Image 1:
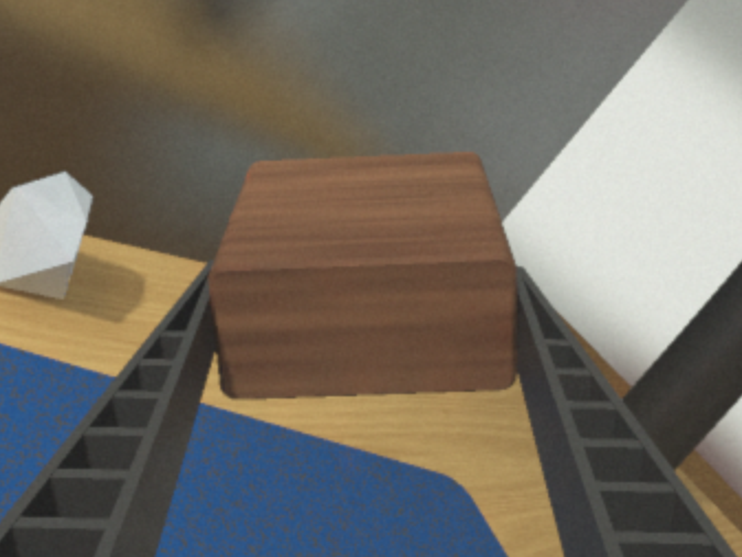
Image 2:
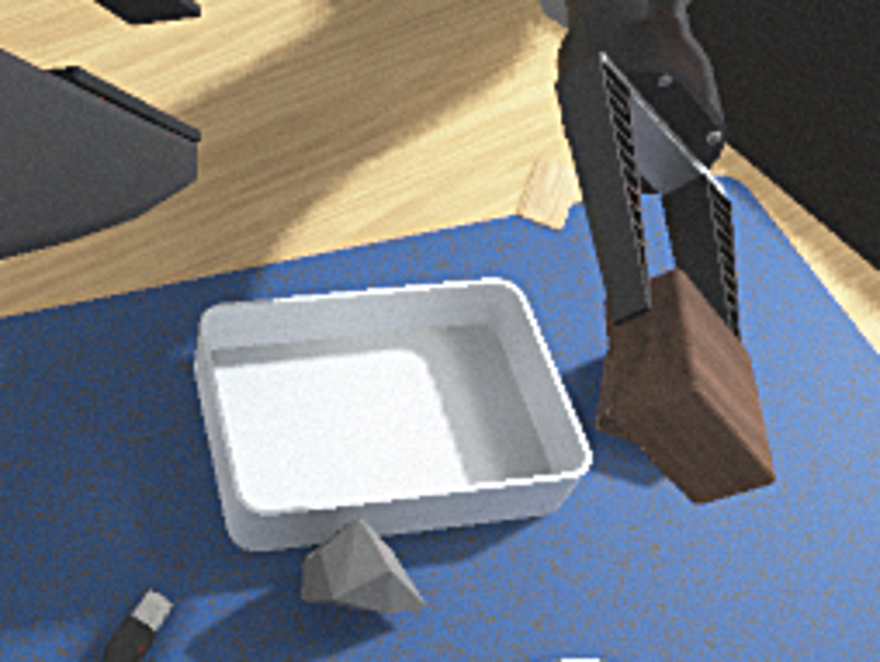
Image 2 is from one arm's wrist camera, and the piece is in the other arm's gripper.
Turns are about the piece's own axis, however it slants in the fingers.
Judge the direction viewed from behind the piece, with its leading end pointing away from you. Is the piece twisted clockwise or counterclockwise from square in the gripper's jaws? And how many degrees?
Counterclockwise, 4°
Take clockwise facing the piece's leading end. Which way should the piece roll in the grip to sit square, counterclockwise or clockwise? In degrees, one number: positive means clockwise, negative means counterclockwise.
-4
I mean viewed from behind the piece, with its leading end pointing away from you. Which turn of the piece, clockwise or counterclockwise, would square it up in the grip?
Clockwise
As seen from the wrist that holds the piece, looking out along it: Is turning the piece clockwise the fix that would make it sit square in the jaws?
Yes
